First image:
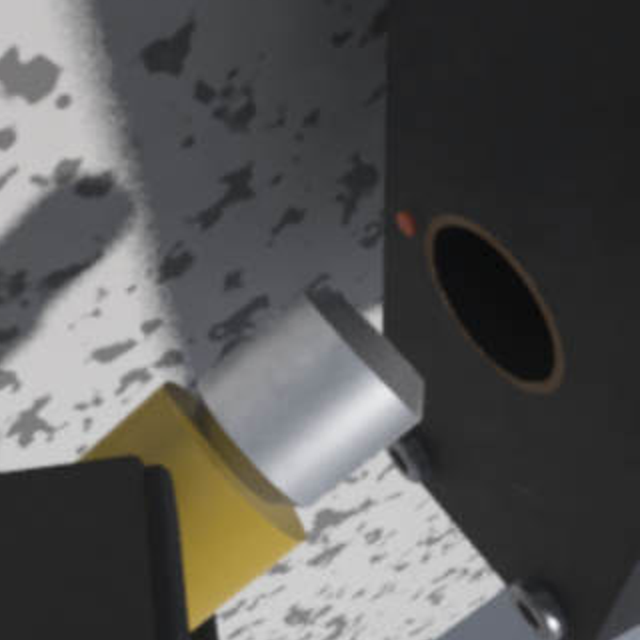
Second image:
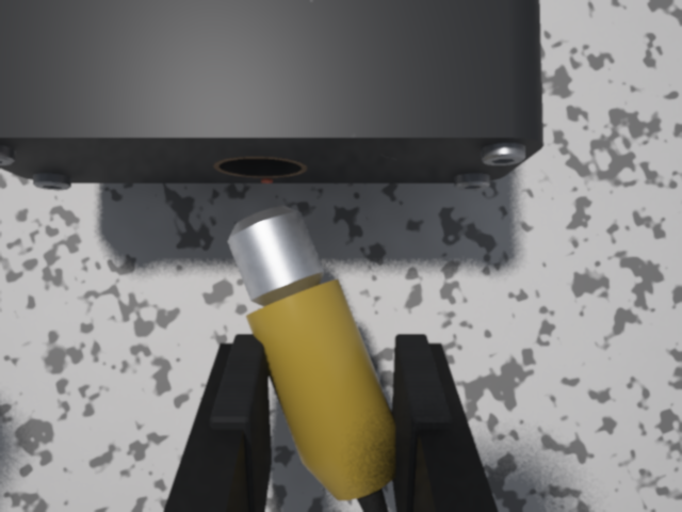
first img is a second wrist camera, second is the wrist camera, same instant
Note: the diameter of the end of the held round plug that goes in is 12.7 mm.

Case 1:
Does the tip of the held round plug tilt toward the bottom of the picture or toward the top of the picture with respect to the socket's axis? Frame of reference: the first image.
up

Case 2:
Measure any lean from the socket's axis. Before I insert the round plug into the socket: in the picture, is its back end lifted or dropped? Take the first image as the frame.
Dropped

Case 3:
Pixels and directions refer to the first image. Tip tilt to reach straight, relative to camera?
19.6° away from the camera.

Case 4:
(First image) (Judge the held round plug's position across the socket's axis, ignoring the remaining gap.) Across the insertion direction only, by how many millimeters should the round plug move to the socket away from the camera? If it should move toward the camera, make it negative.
-0.8 mm

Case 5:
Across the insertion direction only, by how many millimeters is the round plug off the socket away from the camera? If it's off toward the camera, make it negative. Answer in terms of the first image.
+0.8 mm

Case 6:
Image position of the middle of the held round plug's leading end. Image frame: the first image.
[381, 336]

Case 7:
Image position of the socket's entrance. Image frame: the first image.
[491, 304]

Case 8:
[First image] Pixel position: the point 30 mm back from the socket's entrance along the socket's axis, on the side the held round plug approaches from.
[130, 515]

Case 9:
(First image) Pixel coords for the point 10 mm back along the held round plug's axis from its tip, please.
[275, 425]

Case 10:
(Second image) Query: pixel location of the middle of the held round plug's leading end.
[260, 217]

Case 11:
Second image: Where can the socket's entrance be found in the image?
[260, 167]

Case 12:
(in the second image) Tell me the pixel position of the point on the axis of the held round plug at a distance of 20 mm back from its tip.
[306, 332]

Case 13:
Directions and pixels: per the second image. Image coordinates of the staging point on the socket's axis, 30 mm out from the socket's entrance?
[259, 358]

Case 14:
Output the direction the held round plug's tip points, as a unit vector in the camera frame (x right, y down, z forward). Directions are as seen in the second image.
[-0.37, -0.93, 0.08]

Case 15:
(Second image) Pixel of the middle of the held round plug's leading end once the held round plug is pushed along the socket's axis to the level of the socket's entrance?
[261, 170]

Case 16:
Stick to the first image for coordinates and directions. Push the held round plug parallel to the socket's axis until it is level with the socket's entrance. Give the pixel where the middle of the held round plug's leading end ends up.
[471, 283]

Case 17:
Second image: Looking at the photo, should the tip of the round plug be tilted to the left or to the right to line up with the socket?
To the right.

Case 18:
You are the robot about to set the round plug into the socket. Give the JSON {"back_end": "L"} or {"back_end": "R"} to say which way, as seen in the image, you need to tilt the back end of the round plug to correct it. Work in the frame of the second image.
{"back_end": "L"}
